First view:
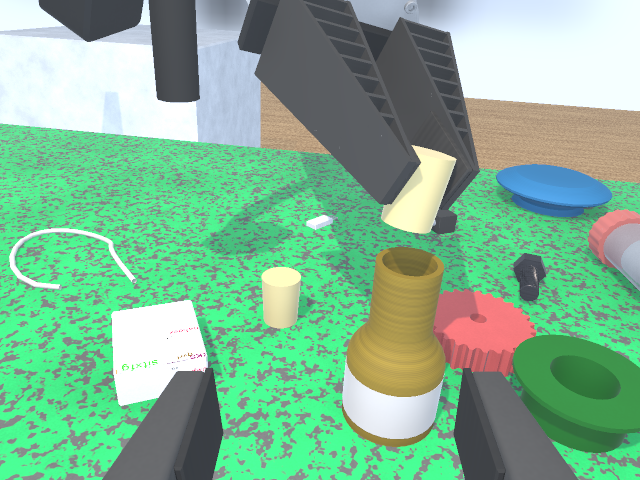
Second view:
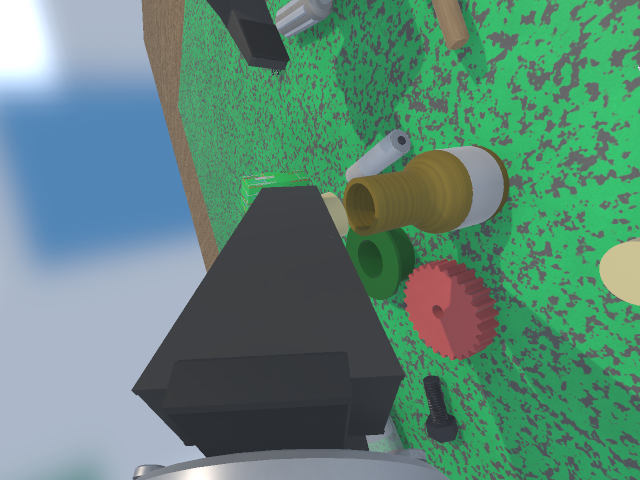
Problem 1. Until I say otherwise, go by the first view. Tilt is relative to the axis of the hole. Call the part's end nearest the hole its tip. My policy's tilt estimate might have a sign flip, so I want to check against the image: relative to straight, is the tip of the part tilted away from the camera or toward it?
The tip is tilted toward the camera.
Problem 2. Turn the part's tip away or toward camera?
away
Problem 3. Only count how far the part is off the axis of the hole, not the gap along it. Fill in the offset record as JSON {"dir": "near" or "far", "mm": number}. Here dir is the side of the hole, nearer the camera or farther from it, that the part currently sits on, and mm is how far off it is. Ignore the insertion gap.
{"dir": "far", "mm": 2}
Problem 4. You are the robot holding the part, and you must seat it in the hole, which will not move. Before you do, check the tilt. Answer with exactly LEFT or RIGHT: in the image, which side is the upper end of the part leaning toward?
RIGHT
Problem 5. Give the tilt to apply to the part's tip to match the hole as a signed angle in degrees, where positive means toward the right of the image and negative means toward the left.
+8°
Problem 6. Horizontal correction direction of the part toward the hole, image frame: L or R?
R
